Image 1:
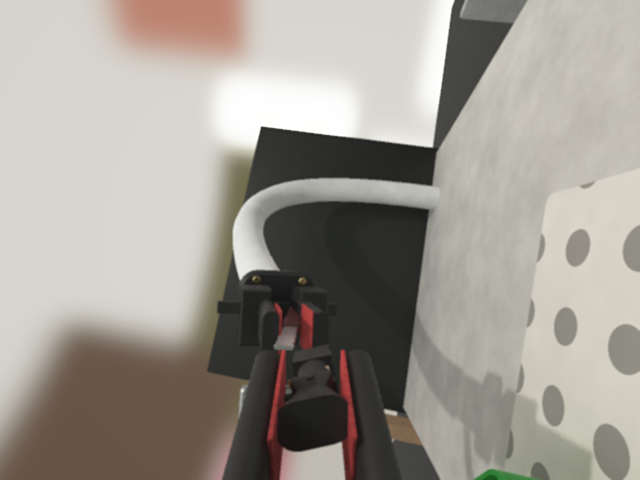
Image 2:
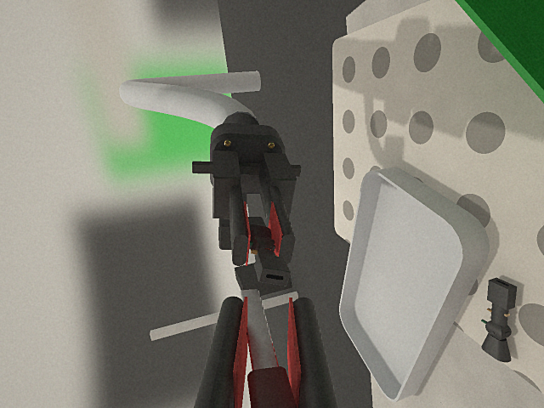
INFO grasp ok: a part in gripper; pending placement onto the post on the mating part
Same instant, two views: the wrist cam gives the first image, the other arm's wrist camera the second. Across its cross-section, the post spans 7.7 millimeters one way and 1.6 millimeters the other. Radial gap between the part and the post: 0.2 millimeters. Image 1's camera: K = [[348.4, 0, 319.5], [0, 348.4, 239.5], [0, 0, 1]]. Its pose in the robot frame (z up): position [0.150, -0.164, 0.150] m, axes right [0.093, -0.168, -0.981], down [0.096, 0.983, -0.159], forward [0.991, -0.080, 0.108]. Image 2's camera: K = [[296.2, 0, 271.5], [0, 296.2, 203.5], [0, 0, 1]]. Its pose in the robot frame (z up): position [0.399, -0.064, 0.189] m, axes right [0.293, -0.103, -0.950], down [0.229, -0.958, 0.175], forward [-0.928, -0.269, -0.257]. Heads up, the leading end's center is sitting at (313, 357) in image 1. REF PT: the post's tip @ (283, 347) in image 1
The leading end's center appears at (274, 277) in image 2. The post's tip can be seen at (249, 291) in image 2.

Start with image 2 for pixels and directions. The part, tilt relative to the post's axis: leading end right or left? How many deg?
0°
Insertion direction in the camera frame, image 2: [0.18, 0.26, -0.95]
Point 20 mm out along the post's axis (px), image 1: (278, 361)
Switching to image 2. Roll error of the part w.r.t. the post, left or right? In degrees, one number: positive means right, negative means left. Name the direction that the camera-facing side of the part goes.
14
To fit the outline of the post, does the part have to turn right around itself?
No
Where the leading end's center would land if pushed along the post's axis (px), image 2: (278, 286)
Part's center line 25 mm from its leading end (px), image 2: (265, 253)
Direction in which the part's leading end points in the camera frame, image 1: [-0.02, 0.07, 1.00]
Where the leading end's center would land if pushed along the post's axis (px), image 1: (313, 352)
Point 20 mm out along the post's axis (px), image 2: (244, 268)
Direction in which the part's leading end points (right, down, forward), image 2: [0.18, 0.26, -0.95]
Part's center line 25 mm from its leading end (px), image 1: (313, 379)
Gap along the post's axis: 8 mm
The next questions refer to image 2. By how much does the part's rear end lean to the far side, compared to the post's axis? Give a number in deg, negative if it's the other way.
0
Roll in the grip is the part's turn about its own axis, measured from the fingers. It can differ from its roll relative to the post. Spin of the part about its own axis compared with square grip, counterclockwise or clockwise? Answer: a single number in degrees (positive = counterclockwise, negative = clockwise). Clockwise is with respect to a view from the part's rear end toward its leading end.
12
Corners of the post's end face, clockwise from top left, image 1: (274, 345), (293, 346), (292, 350), (273, 349)
